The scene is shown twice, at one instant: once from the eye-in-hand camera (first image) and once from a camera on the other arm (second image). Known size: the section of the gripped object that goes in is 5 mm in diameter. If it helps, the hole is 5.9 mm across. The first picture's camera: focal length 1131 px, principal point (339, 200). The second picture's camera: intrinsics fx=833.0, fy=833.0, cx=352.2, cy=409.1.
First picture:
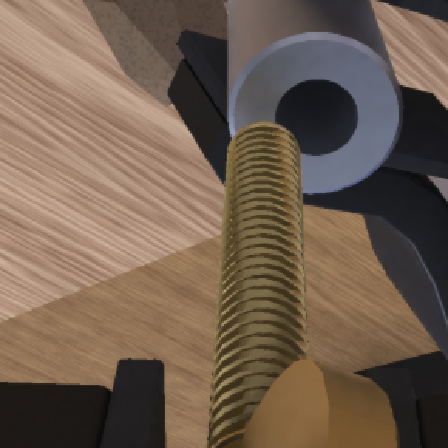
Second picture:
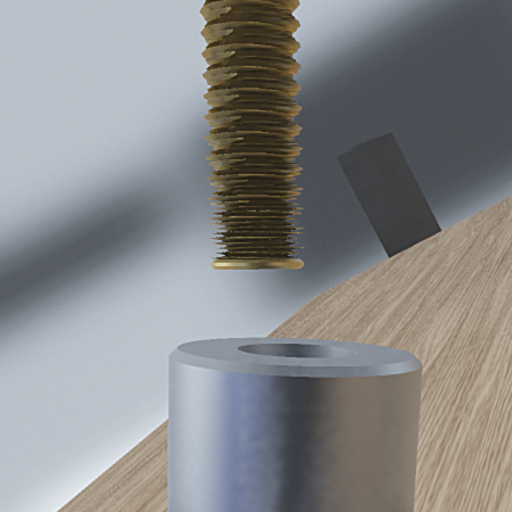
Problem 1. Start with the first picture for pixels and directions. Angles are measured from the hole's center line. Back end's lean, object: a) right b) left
b

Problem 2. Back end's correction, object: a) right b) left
a

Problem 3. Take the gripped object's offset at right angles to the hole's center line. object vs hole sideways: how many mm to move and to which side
3.9 mm, right

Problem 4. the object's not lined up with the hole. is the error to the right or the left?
to the left

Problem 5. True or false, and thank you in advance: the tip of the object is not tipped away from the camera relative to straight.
True

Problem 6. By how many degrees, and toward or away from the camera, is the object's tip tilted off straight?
2.3 degrees, toward the camera.
